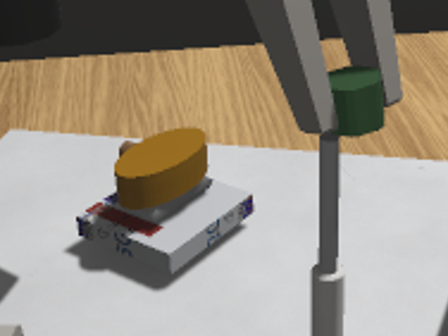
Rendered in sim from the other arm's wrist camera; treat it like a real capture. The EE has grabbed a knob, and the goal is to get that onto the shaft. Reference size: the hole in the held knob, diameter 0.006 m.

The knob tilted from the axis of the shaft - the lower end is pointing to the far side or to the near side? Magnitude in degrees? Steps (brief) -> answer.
If it were straight, the knob would be seen about 63° from end-on
It's seen about 64° from end-on
Its rear end leans 64 - 63 = 1° to the far side, so its lower end points to the near side
=> near side, 1°
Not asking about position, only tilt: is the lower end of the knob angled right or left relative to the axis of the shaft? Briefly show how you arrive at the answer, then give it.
Lower end at (355, 123)
10 mm back along its center line: (351, 91)
If it were straight, that would be at (356, 91)
The difference has a component of 4.8 px left
At about 3.63 px/mm, that's 4.8 / 3.63 = 1.3 mm
Its rear end leans asin(1.3 / 10) = 7° that way, so its lower end points right
=> right
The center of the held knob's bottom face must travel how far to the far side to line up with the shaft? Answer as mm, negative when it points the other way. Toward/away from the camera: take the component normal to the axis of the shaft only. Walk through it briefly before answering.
Lower end at (355, 123), shaft at (329, 137)
Gap along the axis ≈ 1.2 mm
Pushed straight on, it lands at (355, 127)
Its miss has a component of 9.8 px to the far side
Scale that way ≈ 1.66 px/mm
Offset = 9.8 / 1.66 = 5.9 mm
=> -5.9
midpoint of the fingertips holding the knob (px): (352, 117)
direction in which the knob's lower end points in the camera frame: [0.11, 0.87, 0.49]
